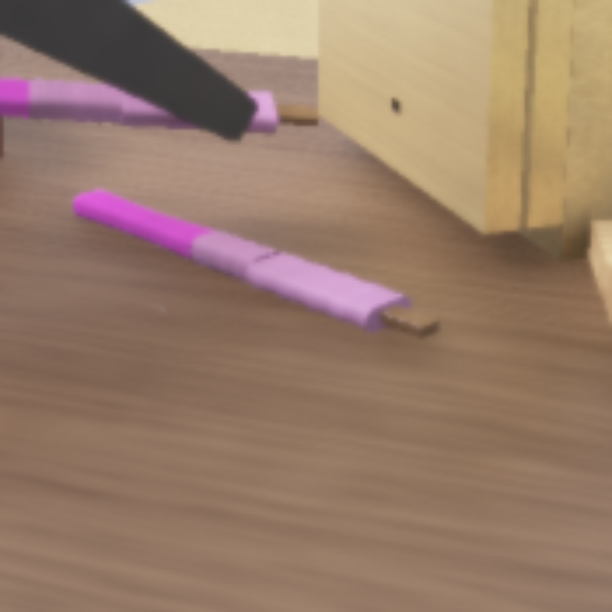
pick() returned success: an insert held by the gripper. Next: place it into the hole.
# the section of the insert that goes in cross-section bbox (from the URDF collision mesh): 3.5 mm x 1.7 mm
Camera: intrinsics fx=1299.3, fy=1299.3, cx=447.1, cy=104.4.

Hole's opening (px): (396, 106)
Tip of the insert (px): (316, 116)
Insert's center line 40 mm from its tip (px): (67, 101)
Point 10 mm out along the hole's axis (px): (342, 110)
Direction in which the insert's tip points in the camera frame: [0.92, 0.06, 0.38]
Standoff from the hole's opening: 16.9 mm
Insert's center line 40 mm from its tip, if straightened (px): (68, 135)
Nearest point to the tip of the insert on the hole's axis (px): (304, 113)
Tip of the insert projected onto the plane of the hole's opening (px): (410, 109)
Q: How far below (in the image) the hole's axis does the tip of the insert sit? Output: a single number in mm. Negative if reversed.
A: 0.6
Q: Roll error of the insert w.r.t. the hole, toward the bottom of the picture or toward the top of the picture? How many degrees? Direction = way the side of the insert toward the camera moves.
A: Unclear from this view: probably between 12 degrees up and 65 degrees down. I'd look again from closer, or from another side.
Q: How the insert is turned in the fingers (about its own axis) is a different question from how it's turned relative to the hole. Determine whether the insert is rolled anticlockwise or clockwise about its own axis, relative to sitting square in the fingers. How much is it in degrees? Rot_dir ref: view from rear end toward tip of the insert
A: Hard to tell from this view: somewhere between 77 degrees clockwise and 0 degrees. A closer look or another angle would help.
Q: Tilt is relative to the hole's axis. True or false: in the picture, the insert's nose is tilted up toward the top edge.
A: False
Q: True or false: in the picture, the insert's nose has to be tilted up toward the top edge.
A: True
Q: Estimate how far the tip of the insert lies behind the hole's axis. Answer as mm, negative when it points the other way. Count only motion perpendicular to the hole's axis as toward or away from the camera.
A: -6.3
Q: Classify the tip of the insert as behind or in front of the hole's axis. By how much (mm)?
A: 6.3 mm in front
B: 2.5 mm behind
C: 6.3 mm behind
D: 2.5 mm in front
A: A
